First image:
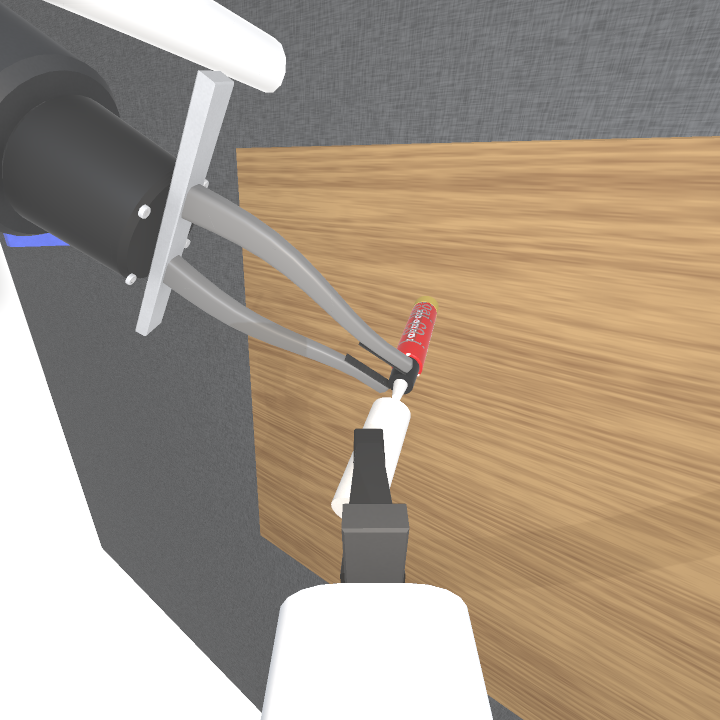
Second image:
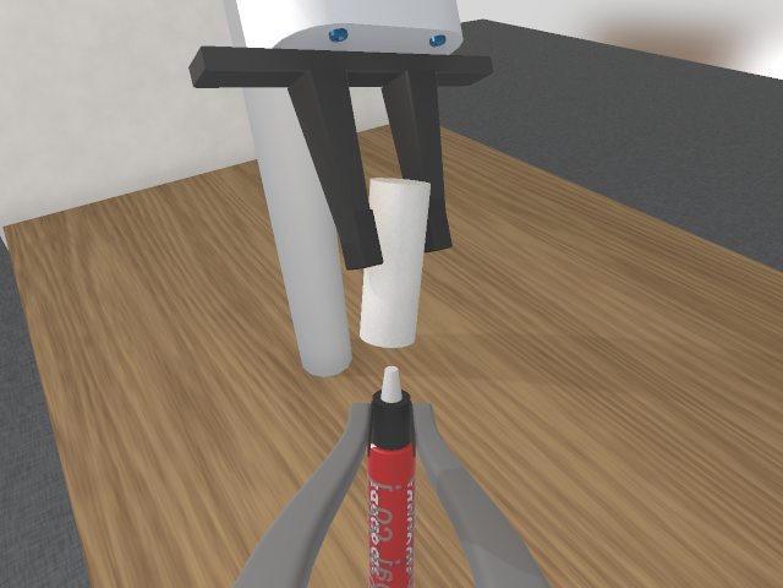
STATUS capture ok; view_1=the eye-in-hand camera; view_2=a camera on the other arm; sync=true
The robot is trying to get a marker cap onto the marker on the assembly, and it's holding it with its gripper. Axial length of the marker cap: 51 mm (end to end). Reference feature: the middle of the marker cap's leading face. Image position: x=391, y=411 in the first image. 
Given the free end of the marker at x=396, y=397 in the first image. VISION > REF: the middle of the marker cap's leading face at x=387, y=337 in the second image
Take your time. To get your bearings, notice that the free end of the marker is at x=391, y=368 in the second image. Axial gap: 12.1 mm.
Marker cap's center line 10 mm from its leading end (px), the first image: x=385, y=427
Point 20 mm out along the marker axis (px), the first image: x=386, y=425
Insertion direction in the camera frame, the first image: [0.29, -0.54, 0.79]
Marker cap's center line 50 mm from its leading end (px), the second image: x=400, y=185
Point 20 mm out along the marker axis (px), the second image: x=391, y=314
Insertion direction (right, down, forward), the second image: [0.00, 0.95, 0.32]
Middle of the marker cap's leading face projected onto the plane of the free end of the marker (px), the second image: x=387, y=370
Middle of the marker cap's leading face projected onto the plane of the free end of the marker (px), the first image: x=396, y=395

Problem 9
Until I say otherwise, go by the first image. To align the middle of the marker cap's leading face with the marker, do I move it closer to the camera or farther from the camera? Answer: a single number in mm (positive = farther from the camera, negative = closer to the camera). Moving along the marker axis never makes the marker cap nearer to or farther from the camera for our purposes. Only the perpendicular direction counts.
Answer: 2

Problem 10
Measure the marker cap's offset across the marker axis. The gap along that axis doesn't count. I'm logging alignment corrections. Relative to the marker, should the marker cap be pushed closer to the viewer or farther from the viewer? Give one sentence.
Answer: It should be pushed farther from the viewer.

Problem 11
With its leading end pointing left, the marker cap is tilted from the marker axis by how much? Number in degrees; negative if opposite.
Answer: -1

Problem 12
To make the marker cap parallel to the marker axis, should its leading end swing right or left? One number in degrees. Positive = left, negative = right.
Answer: 1

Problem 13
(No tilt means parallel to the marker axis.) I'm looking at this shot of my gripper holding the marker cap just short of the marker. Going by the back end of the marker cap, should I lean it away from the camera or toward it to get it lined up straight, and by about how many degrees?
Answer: Toward the camera, 5°

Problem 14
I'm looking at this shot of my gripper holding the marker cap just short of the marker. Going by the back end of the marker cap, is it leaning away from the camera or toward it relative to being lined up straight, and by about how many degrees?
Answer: Away from the camera, 5°

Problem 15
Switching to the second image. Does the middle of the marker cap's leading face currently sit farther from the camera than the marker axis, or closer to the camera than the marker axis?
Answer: Closer
